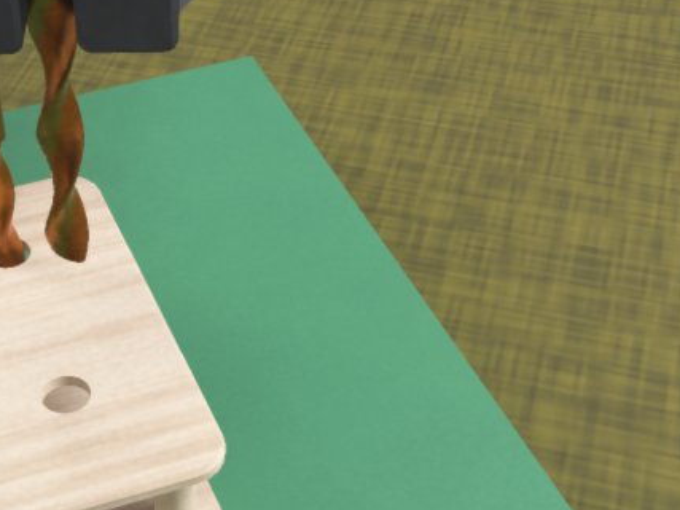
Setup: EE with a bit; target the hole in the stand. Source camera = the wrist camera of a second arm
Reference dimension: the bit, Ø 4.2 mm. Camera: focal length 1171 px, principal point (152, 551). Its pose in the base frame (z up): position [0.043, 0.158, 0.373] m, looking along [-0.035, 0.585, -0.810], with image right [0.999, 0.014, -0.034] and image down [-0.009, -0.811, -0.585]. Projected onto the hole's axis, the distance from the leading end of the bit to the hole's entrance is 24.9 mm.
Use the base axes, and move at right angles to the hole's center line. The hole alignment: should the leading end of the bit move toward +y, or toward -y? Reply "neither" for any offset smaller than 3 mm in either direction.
+y
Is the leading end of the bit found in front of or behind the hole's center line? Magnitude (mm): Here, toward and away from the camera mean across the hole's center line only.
5.7 mm in front
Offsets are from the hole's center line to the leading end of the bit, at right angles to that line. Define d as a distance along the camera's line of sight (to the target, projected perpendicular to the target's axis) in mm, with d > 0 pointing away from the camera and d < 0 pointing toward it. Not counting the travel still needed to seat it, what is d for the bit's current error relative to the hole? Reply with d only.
-5.7
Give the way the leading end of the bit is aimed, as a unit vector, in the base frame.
[-0.04, 0.00, -1.00]
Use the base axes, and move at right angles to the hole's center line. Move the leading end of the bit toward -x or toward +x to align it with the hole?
-x
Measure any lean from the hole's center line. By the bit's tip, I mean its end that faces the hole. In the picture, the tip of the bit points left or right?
left
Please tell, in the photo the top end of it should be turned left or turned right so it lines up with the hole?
left
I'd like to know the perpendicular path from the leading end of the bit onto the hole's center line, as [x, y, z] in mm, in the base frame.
[-2.9, 5.3, 0.0]
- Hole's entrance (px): (65, 394)
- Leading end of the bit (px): (67, 252)
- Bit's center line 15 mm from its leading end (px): (58, 111)
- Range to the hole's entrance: 13.6 cm
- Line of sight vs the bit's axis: 50.0 deg
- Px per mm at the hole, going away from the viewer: 6.4
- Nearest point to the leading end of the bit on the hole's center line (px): (41, 216)
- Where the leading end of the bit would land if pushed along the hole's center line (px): (88, 428)
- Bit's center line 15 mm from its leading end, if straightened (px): (51, 111)
